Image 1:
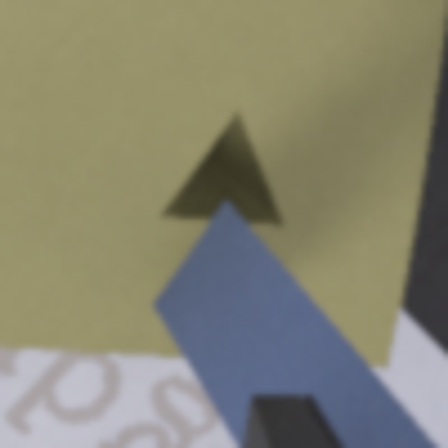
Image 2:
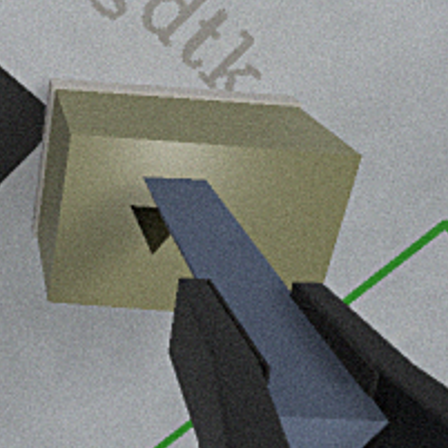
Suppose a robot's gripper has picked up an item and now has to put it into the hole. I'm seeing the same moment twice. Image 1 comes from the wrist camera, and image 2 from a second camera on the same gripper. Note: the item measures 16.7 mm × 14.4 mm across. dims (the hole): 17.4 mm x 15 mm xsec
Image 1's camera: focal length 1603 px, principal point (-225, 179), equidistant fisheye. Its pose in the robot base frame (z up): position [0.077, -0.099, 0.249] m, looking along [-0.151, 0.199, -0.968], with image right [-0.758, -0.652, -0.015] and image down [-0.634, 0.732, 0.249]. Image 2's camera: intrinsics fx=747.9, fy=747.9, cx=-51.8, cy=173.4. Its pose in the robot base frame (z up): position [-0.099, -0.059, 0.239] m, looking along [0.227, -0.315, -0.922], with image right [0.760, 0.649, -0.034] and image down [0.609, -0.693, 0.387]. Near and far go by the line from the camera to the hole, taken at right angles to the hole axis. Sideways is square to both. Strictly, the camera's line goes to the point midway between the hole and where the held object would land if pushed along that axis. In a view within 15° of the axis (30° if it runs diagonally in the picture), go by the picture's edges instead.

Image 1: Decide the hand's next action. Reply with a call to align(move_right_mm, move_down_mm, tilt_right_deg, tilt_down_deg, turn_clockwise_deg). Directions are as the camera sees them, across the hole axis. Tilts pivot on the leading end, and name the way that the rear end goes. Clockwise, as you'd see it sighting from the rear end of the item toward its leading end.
align(1.6, -10.6, 0, -2, 2)
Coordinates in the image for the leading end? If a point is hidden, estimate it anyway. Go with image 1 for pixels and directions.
(217, 271)
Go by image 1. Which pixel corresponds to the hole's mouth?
(227, 184)
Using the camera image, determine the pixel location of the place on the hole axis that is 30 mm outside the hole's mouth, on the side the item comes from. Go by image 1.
(294, 251)
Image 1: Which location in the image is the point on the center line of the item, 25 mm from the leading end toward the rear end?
(270, 342)
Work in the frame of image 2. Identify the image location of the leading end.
(171, 194)
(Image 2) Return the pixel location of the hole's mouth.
(158, 223)
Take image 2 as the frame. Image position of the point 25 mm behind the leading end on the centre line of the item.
(196, 235)
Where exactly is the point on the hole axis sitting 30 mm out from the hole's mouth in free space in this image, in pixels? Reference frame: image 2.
(186, 279)
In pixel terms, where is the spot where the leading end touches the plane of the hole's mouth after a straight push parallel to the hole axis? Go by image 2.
(168, 189)
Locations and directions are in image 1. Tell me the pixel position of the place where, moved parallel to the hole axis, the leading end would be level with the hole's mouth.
(210, 262)
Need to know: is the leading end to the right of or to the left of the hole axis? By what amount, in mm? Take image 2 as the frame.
7 mm right
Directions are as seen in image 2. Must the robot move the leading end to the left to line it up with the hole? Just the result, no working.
Yes
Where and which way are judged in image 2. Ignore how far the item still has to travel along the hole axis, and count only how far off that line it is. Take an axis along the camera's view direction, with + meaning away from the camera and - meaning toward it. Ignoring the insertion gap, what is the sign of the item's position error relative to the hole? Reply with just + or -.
-
